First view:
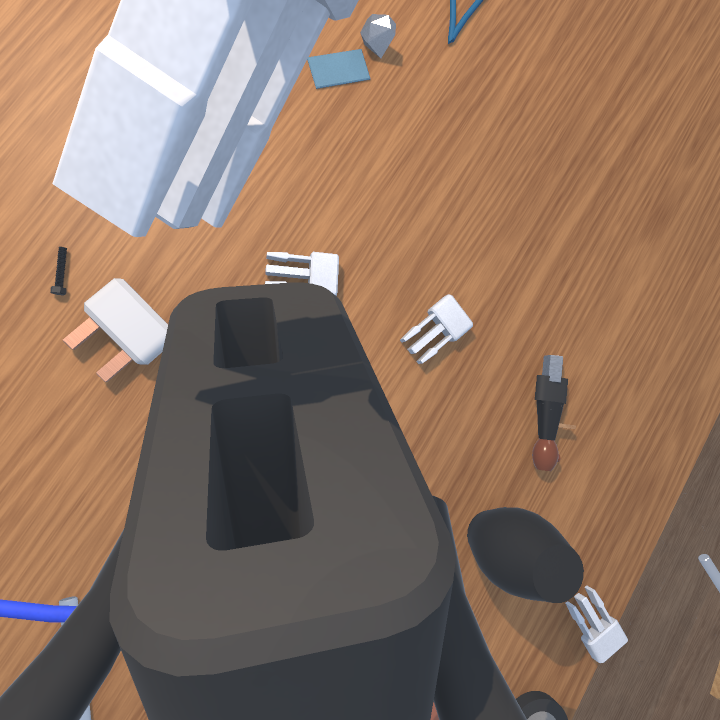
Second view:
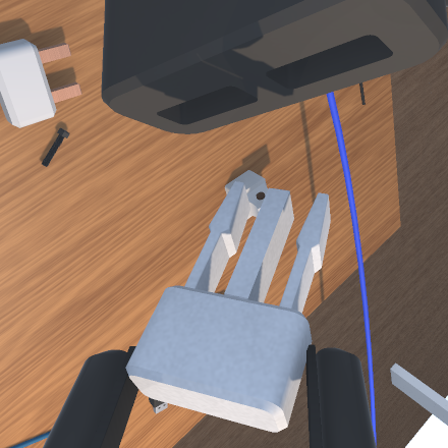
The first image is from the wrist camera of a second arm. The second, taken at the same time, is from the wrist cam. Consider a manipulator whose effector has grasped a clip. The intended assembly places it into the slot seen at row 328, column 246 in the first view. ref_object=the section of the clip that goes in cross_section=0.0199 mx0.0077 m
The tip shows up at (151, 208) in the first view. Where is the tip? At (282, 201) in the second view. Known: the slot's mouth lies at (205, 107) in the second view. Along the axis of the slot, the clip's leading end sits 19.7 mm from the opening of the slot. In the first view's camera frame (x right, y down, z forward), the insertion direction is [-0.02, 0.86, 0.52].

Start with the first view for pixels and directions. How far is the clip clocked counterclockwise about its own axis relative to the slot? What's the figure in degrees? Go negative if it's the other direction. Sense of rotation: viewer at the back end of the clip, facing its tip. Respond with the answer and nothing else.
-24
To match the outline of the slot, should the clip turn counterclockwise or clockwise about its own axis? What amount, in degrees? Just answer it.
24 degrees counterclockwise
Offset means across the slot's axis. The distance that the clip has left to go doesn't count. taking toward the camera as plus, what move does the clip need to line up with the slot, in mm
-12 mm
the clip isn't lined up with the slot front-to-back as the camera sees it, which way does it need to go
back, away from the camera
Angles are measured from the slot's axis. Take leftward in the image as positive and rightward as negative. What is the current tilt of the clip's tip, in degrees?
32°
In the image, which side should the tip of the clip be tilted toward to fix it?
Right
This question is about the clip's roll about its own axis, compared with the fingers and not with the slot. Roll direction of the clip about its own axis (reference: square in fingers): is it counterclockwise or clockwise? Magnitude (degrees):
6 degrees counterclockwise
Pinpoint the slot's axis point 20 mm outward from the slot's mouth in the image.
(229, 177)
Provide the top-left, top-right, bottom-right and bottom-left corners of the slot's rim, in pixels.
(216, 300), (271, 296), (284, 362), (213, 369)
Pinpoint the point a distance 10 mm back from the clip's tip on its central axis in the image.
(196, 110)
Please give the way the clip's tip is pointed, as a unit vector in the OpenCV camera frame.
[-0.53, 0.78, 0.33]
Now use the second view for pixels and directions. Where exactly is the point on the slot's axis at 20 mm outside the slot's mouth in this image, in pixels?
(205, 207)
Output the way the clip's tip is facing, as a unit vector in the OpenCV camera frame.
[0.29, -0.76, 0.59]
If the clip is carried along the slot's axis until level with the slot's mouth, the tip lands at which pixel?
(279, 102)
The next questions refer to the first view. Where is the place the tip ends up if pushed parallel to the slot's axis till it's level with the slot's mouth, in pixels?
(185, 381)
